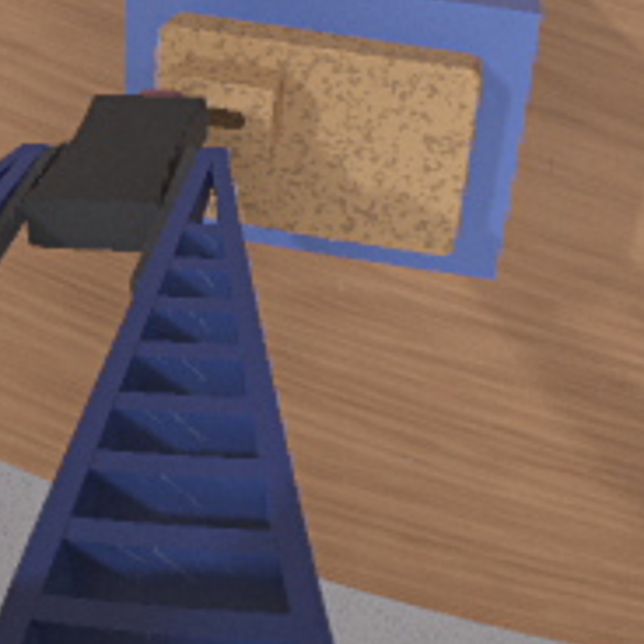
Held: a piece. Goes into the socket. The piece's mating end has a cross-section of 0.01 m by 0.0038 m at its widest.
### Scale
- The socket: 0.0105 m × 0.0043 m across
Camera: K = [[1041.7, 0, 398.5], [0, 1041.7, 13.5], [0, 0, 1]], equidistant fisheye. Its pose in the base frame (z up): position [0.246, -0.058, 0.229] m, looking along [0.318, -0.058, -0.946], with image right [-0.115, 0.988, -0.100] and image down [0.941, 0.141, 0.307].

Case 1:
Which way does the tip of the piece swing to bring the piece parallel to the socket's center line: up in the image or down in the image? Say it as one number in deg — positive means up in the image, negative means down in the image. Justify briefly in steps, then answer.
Tip at (160, 98)
50 mm back along its center line: (93, 223)
If it were straight, that would be at (62, 221)
The difference has a component of 0.1 px down in the image
At about 5.73 px/mm, that's 0.1 / 5.73 = 0.0 mm
Its tail end leans asin(0.0 / 50) = 0° that way
Answer: 0
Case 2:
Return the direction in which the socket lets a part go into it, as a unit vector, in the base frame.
[0.00, 0.00, -1.00]
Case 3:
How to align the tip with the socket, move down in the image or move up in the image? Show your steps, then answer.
Tip at (160, 98), socket at (219, 117)
Gap along the axis ≈ 2.4 mm
Pushed straight in, it lands at (164, 93)
Its miss has a component of 21.3 px up in the image
Scale that way ≈ 4.68 px/mm
Offset = 21.3 / 4.68 = 4.6 mm
Answer: Down
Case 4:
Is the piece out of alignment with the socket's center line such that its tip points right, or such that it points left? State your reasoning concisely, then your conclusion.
Tip at (160, 98)
50 mm back along its center line: (93, 223)
If it were straight, that would be at (62, 221)
The difference has a component of 29.7 px right
At about 5.96 px/mm, that's 29.7 / 5.96 = 5.0 mm
Its tail end leans asin(5.0 / 50) = 6° that way, so its tip points left
Answer: Left
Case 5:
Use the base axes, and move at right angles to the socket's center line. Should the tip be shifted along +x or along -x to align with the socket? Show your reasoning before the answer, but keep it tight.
Move right ≈ 11.2 mm, along [-0.12, 0.99, 0.00]
Move down in the image ≈ 4.6 mm, along [0.99, 0.12, 0.00]
x: 11.2 × -0.12 + 4.6 × 0.99 = 3.2 mm
Answer: +x
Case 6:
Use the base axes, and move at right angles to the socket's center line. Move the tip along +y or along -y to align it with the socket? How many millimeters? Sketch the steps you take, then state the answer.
Move right ≈ 11.2 mm, along [-0.12, 0.99, 0.00]
Move down in the image ≈ 4.6 mm, along [0.99, 0.12, 0.00]
y: 11.2 × 0.99 + 4.6 × 0.12 = 11.6 mm
Answer: 11.6 mm +y
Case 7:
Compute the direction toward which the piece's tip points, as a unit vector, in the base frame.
[0.01, -0.10, -1.00]
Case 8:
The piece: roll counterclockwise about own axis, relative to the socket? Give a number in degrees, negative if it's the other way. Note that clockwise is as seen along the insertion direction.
+7
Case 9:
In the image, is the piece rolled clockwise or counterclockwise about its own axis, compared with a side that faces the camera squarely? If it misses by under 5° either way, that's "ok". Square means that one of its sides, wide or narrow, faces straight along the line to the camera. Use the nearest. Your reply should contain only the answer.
Counterclockwise
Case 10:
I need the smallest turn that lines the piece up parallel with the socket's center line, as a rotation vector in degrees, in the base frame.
[6, 1, 0]
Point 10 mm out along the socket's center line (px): (206, 139)
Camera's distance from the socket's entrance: 20.6 cm
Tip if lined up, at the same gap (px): (216, 122)
